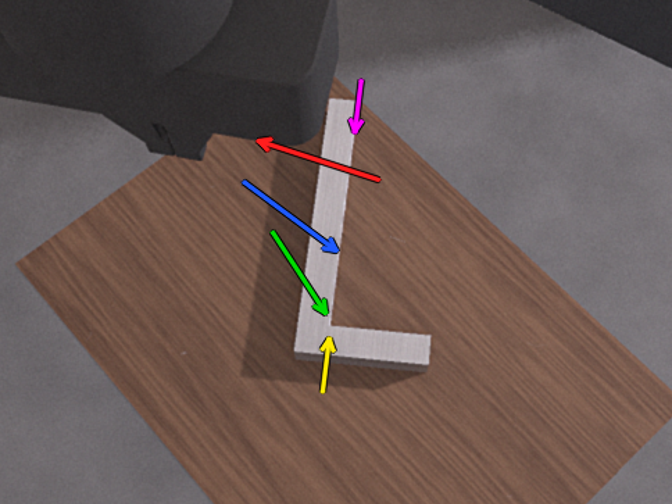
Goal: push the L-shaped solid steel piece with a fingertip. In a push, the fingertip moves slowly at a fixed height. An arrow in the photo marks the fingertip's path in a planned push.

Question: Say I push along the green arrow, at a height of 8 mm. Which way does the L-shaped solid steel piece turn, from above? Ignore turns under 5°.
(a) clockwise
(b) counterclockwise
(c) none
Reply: b

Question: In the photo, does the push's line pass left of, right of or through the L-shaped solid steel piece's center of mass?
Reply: Left of it

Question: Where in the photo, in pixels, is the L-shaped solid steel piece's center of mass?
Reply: [339, 254]

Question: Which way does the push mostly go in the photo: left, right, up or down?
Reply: down

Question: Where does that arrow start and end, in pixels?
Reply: From [272, 232] to [325, 312]
